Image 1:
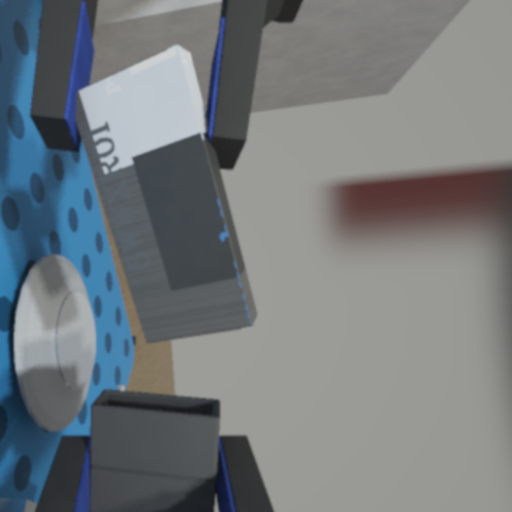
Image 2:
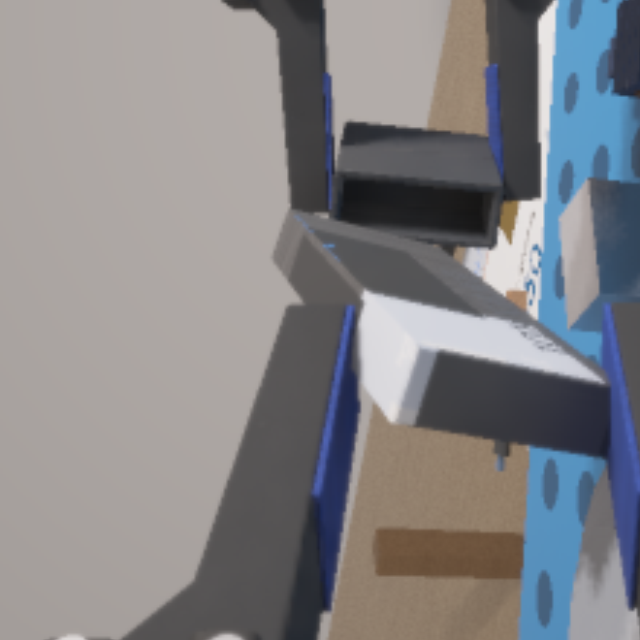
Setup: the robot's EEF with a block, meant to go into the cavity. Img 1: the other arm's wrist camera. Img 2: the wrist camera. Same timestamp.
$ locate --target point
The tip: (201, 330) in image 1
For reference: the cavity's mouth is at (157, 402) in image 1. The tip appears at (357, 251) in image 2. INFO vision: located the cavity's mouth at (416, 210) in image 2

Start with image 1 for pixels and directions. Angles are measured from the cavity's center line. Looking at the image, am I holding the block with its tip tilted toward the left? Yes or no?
No
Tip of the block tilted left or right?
Right
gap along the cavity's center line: 23.7 mm
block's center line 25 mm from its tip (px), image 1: (178, 252)
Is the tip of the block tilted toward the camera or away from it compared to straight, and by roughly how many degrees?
Away from the camera, 6°
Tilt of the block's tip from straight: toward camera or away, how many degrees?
Away, 6°
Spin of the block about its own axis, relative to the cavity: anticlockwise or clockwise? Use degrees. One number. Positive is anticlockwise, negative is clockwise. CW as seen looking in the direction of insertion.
-14
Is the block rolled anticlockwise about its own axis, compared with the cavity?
no
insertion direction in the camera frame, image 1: [-0.04, 0.99, 0.13]
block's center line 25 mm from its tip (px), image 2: (395, 288)
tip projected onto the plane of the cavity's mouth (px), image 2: (361, 211)
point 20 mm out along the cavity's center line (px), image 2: (418, 242)
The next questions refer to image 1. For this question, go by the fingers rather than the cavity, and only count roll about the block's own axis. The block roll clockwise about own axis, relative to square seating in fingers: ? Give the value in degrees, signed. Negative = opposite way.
+20
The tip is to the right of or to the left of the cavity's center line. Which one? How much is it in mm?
12.6 mm right
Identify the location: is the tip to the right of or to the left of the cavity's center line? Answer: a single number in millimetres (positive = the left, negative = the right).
-12.6
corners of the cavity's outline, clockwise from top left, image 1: (108, 391), (213, 400), (212, 414), (99, 403)
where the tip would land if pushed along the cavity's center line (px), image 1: (197, 403)
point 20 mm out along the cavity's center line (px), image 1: (160, 340)
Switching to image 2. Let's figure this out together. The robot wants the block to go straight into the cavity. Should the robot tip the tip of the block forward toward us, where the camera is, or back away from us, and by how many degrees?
Forward toward us, 6 degrees.
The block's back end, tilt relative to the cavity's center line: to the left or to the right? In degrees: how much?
19° right
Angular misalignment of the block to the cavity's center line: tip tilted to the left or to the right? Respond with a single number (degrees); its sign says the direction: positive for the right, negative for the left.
-19
